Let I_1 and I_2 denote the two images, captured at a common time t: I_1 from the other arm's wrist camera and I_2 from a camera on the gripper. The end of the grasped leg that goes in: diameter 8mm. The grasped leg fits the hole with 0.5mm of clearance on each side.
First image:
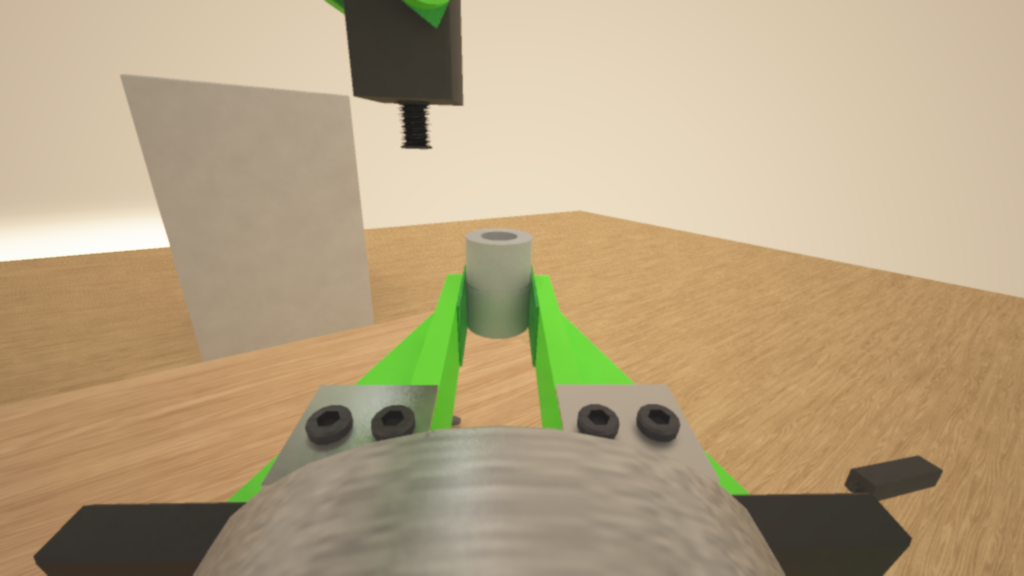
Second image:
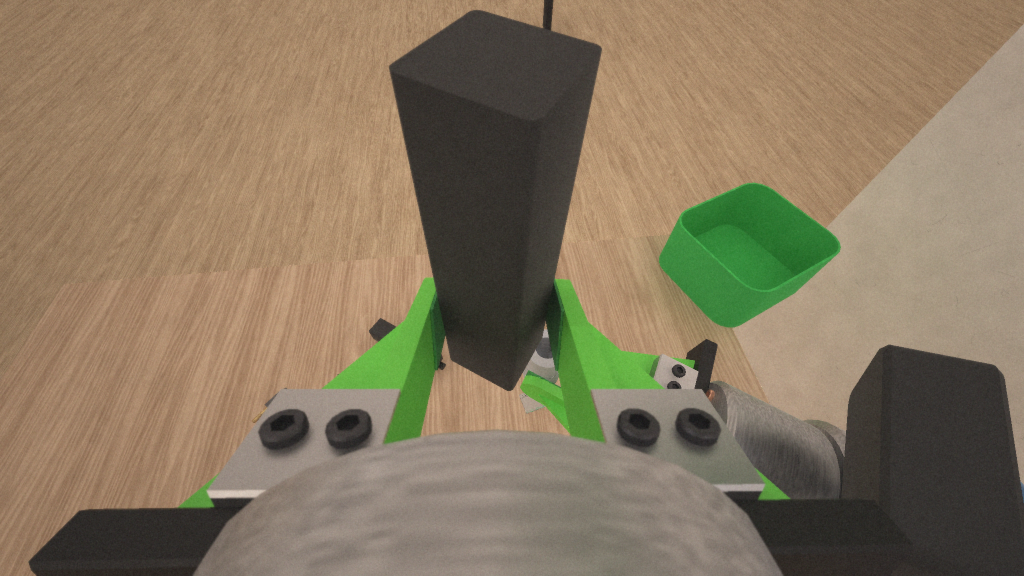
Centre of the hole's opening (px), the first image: (499, 235)
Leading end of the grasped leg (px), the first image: (416, 148)
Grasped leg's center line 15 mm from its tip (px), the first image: (412, 79)
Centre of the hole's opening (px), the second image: (547, 347)
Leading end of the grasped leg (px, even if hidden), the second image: (497, 360)
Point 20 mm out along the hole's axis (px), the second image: (553, 322)
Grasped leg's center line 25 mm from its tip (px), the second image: (497, 322)
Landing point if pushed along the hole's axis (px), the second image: (496, 381)
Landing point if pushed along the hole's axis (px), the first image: (421, 224)

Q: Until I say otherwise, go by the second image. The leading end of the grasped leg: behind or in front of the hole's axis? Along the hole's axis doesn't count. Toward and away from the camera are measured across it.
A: In front

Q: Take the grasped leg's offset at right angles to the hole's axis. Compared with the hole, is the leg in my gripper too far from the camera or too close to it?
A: It's too close to the camera.
